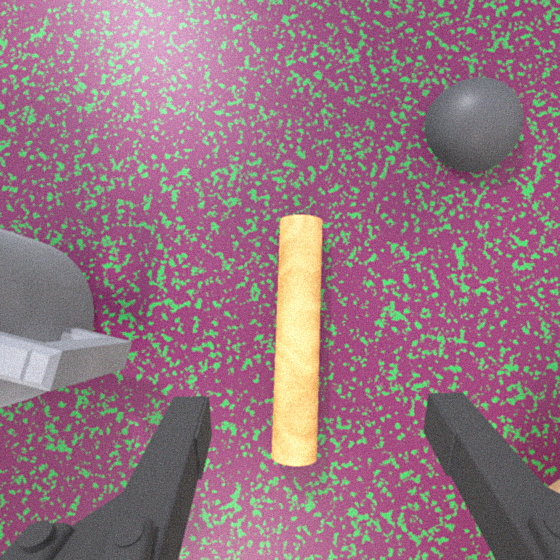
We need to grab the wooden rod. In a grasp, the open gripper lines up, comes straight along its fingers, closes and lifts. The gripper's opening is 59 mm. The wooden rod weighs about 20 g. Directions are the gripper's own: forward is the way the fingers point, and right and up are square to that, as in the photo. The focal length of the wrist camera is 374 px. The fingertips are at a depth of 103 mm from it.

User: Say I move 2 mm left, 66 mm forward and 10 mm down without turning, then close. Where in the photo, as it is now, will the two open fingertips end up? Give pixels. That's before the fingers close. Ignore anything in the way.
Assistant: (231, 338) and (362, 336)

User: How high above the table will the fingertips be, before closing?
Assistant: 13 mm

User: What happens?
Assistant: It's held firmly, and lifts cleanly.

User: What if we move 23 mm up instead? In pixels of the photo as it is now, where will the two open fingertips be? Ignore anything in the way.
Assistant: (204, 340) and (435, 337)

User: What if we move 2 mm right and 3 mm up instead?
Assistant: (217, 406) and (434, 403)
